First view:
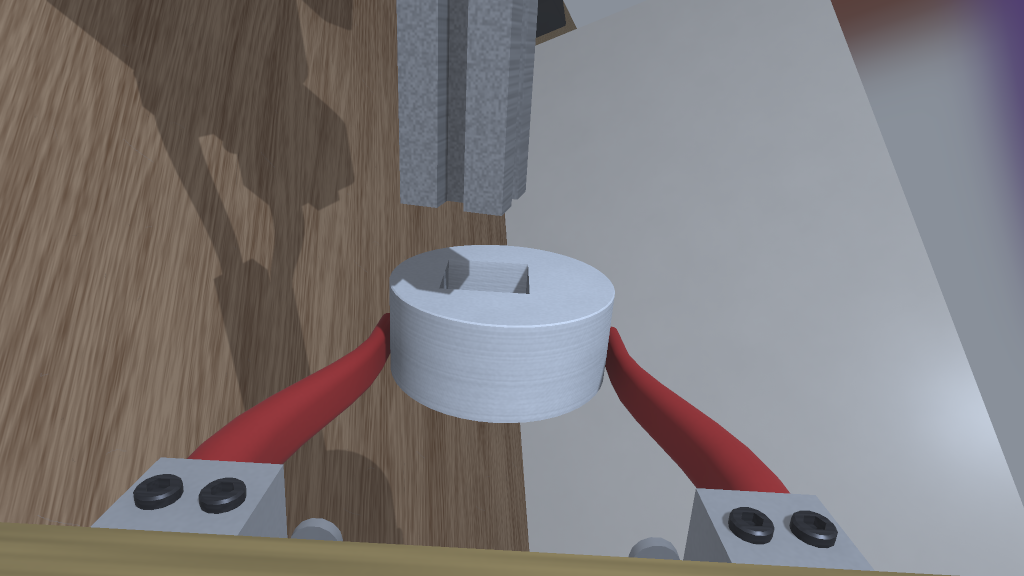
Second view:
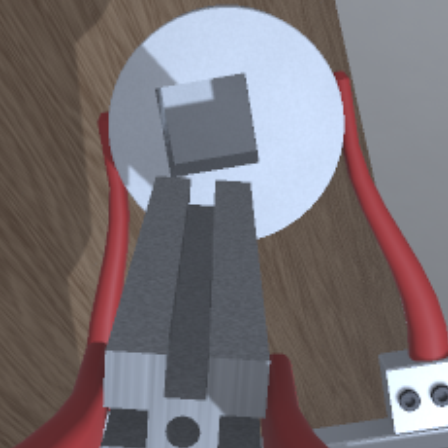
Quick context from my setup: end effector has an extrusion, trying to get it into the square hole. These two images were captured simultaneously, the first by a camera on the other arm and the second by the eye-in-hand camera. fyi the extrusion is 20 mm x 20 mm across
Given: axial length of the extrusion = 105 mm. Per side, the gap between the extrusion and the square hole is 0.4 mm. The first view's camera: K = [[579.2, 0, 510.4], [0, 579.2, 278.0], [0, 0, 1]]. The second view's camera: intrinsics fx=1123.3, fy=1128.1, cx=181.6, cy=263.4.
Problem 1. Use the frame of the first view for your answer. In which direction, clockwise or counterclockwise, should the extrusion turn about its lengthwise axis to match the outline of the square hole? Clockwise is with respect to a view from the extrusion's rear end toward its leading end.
Counterclockwise
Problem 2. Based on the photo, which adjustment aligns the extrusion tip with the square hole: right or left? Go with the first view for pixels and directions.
Right
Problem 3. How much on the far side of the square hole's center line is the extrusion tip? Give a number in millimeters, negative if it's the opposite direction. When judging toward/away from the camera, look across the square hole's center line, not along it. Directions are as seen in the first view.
-17.6
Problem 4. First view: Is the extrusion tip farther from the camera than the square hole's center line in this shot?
No
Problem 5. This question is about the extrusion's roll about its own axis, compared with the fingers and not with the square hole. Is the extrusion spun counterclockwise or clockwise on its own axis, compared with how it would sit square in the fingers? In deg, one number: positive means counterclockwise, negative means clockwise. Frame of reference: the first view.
0
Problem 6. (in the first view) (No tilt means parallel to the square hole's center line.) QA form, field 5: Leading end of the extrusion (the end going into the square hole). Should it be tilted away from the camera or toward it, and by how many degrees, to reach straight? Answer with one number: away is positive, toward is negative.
-2°
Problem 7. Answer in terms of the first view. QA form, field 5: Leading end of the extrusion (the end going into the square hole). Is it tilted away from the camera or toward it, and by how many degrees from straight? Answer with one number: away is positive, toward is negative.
2°
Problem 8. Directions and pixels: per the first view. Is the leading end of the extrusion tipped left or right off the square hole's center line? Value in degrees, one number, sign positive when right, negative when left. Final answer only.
1
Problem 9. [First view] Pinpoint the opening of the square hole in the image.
(486, 275)
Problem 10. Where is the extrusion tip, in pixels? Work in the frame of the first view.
(466, 197)
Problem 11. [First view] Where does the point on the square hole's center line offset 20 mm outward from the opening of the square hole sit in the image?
(490, 195)
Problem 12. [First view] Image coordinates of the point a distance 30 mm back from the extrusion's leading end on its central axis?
(470, 36)
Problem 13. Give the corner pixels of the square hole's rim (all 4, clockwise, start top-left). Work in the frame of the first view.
(448, 259), (528, 264), (529, 293), (439, 288)
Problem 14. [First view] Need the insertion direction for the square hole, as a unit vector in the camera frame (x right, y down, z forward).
[-0.06, 0.93, 0.35]
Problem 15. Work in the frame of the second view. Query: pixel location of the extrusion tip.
(200, 225)
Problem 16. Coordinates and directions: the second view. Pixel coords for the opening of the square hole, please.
(207, 125)
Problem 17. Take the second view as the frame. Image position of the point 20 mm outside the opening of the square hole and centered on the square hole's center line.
(206, 137)
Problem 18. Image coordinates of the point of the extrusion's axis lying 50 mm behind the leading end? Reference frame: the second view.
(194, 296)
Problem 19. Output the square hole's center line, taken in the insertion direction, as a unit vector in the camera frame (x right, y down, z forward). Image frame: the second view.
[0.03, -0.24, 0.97]
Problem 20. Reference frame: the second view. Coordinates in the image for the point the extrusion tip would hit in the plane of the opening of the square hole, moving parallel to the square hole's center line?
(202, 204)
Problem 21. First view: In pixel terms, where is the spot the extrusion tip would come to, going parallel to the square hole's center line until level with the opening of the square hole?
(462, 302)
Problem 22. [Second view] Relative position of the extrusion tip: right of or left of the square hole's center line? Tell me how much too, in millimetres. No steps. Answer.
Left, 1.1 mm
